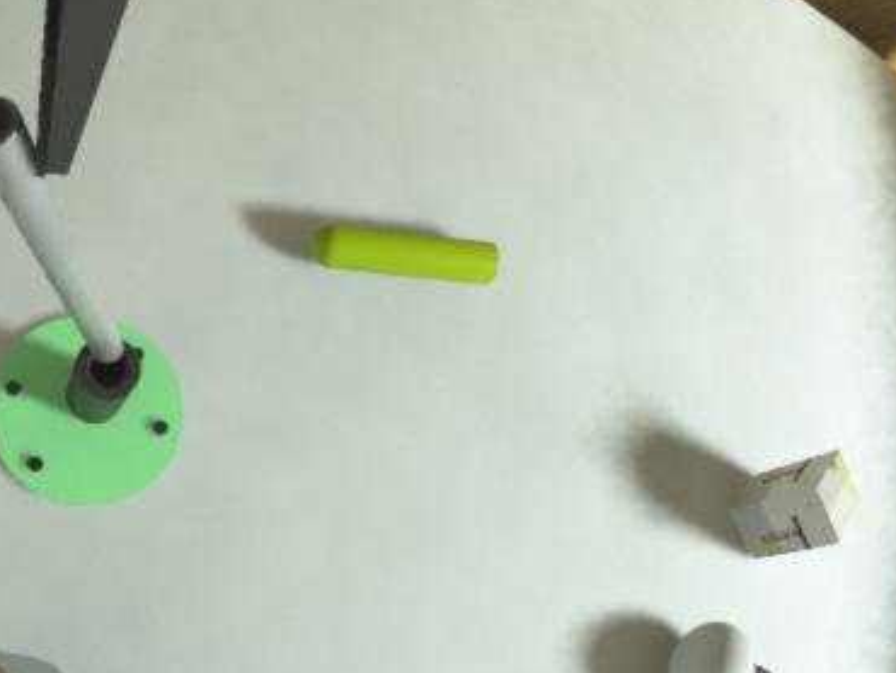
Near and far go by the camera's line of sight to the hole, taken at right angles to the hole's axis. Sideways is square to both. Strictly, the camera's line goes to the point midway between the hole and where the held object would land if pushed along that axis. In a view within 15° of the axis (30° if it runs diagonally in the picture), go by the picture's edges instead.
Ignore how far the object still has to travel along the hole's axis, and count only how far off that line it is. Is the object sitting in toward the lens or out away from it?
out
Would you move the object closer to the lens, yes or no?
Yes
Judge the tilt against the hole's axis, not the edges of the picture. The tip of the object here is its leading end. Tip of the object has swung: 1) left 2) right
2
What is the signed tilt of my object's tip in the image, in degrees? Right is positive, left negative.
13°
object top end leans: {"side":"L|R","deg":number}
{"side":"L","deg":13}
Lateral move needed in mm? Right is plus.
3 mm
